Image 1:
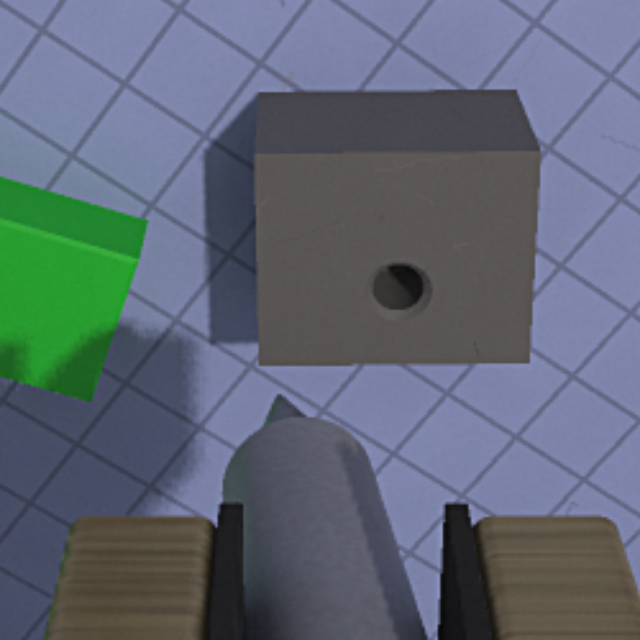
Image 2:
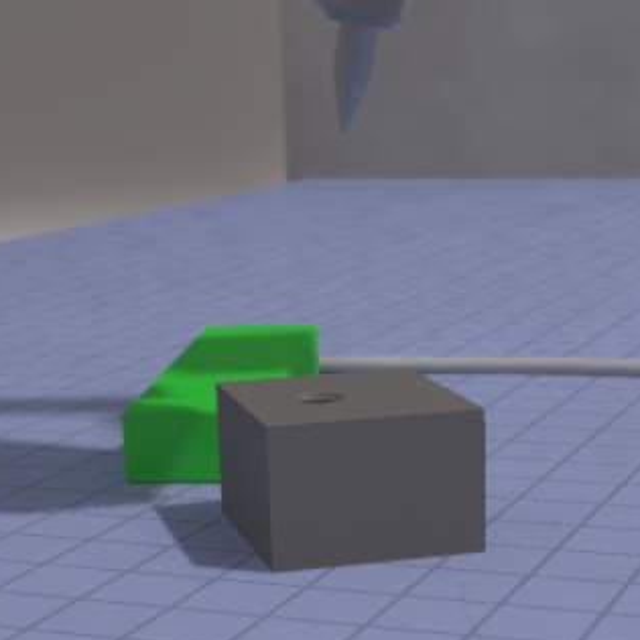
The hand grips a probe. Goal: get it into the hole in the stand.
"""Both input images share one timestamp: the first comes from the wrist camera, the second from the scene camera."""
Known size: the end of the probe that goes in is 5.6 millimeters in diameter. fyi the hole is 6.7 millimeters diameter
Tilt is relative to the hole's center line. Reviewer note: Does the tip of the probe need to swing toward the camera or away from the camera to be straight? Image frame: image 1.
The tip needs to swing 8° toward the camera.

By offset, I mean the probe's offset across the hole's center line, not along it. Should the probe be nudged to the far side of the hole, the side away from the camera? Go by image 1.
Yes

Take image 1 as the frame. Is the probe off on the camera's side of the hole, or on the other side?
the camera's side

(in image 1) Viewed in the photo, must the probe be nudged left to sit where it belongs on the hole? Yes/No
No

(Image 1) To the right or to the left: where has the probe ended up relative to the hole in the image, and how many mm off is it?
To the left, 14.2 mm
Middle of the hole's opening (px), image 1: (398, 291)
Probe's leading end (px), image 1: (279, 398)
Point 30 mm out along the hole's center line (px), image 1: (418, 436)
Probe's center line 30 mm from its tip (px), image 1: (316, 571)
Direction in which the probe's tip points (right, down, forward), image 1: [-0.12, -0.18, 0.98]
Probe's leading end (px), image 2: (343, 131)
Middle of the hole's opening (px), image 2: (315, 397)
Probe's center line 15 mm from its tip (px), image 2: (358, 25)
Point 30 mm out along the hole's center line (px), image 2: (307, 182)
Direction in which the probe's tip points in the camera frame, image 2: [-0.14, 0.92, 0.36]
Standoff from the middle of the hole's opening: 35.9 mm
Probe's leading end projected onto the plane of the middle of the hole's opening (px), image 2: (350, 376)
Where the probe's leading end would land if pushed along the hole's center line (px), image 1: (283, 228)
